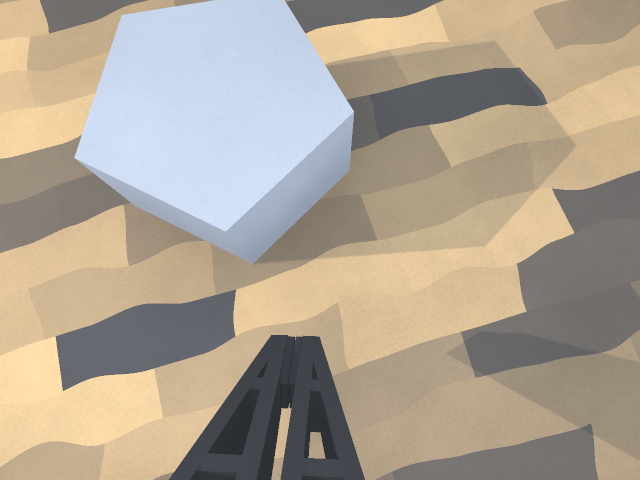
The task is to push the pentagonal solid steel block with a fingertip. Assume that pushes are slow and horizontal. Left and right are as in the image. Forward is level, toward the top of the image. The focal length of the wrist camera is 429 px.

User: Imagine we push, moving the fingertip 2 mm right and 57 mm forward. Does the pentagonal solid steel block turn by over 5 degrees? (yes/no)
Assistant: yes

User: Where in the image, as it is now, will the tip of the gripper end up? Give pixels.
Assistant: (303, 152)

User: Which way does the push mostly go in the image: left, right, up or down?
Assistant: up

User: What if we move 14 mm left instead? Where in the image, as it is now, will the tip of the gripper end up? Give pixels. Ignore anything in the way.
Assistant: (243, 348)

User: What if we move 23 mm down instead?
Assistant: (301, 350)

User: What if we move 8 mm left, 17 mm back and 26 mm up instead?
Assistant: (243, 437)

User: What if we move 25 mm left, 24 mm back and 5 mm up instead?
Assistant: (187, 453)
